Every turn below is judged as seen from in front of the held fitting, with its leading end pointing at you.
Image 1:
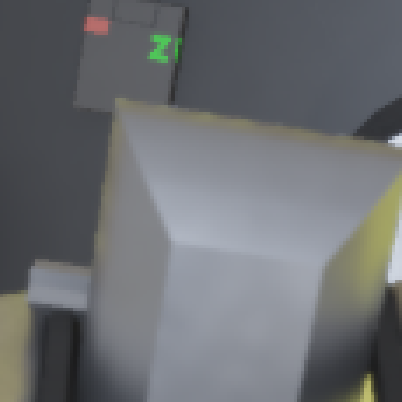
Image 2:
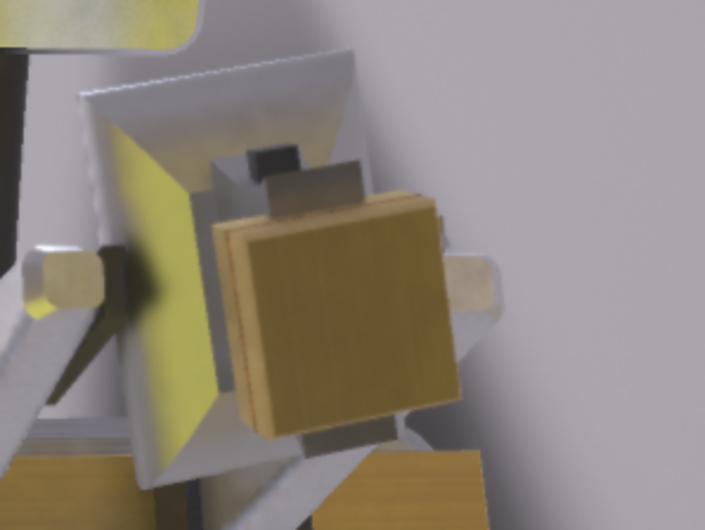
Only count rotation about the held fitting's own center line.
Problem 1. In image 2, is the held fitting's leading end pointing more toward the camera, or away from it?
Toward

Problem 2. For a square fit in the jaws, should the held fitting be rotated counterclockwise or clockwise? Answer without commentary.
Clockwise

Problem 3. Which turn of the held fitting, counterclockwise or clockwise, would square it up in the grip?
Clockwise
